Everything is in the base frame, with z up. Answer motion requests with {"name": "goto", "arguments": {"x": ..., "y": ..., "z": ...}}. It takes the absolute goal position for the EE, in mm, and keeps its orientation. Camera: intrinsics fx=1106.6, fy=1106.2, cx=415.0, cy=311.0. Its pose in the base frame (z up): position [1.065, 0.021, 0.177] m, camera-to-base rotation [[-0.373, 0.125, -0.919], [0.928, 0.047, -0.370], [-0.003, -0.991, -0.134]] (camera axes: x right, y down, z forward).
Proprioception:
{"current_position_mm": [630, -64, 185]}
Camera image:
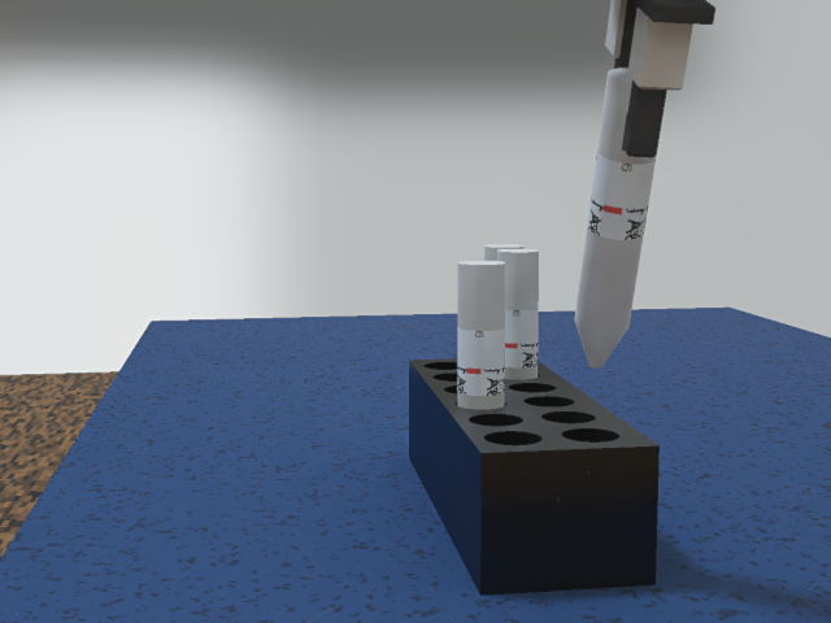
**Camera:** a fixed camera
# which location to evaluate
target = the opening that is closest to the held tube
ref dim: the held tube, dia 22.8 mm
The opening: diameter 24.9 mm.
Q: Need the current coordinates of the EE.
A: [630, -64, 185]
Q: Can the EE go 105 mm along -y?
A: {"name": "goto", "arguments": {"x": 630, "y": -169, "z": 185}}
